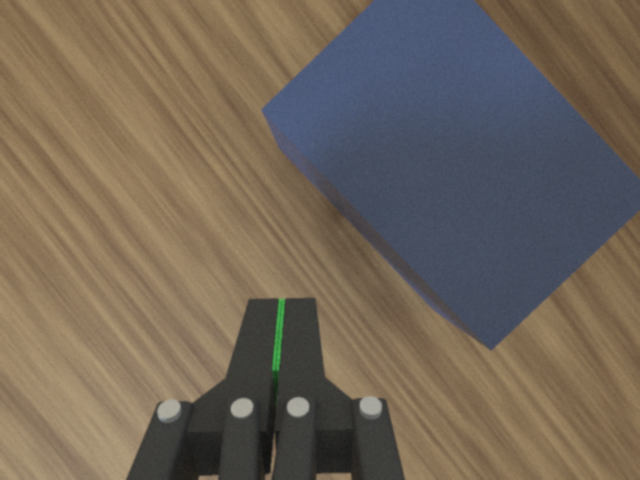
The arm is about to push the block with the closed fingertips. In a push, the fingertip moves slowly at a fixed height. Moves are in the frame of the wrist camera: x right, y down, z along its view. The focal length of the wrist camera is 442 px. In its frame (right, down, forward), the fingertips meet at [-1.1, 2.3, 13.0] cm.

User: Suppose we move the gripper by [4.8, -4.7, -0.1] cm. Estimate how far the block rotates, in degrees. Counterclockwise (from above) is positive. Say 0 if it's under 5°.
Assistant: 0

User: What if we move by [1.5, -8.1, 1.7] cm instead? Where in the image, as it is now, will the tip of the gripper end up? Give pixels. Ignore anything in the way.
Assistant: [333, 66]

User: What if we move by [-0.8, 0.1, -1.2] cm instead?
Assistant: [251, 331]

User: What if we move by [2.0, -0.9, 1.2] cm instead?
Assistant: [348, 283]

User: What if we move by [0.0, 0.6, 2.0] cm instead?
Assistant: [288, 327]

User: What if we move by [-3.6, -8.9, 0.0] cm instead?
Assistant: [162, 18]

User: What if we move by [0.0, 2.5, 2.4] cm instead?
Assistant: [289, 379]

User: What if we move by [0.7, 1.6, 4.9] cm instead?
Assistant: [310, 336]
